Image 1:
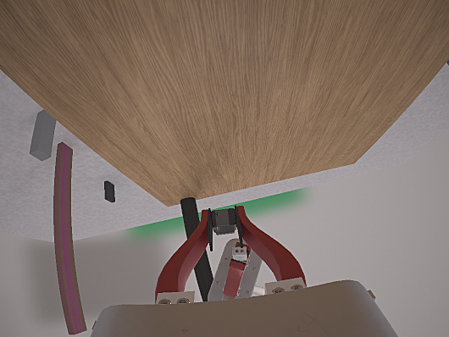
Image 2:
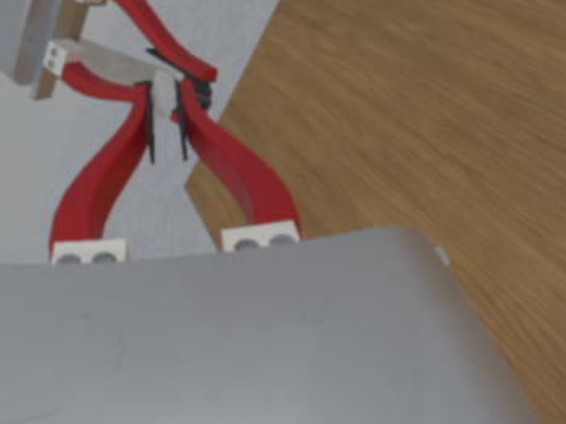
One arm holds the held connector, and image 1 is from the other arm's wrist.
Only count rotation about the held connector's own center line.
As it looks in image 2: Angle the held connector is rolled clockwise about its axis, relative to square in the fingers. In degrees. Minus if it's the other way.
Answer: 19
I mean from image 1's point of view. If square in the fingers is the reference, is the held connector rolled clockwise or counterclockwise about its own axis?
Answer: counterclockwise
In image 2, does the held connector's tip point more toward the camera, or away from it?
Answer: away
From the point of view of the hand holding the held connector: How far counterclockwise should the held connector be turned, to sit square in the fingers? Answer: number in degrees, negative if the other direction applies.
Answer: 19
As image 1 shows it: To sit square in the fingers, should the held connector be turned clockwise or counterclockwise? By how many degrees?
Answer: 19 degrees clockwise
